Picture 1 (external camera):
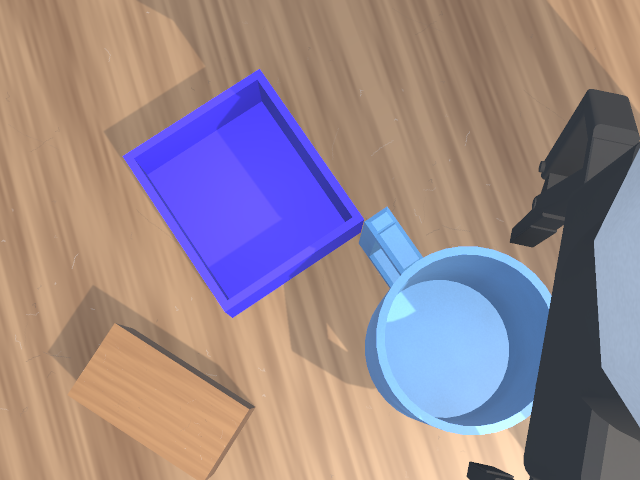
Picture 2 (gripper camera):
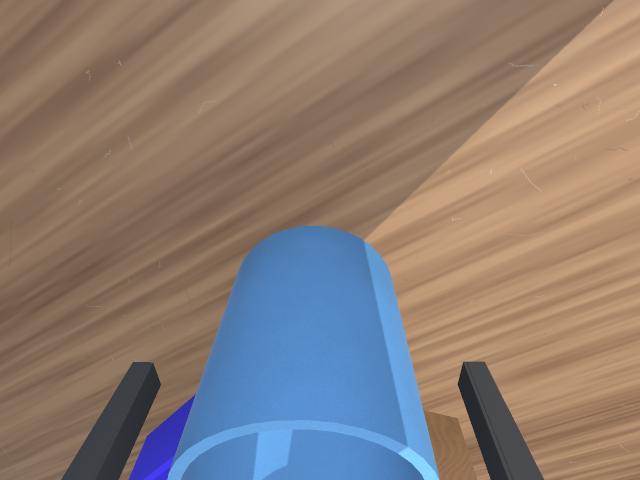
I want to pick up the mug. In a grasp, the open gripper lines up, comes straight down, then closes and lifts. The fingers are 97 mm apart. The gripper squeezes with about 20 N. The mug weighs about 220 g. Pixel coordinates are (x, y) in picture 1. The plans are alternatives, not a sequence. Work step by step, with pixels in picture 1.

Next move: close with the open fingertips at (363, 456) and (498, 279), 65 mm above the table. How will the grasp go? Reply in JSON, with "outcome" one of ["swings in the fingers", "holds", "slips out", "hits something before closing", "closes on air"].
Way in: a finger hits the mug at (503, 262).
Answer: {"outcome": "hits something before closing"}

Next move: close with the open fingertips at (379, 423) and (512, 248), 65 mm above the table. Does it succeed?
Way in: clear.
The fingers overlap it by 27 mm from their tips.
Width at the pads: 74 mm
Once gripped, the pads press on it head-on.
Weight: about 220 g
Center of mass: (443, 333), 1 mm horizontally from the middle of where it's gripped
The pads can hold that.
Answer: Yes.
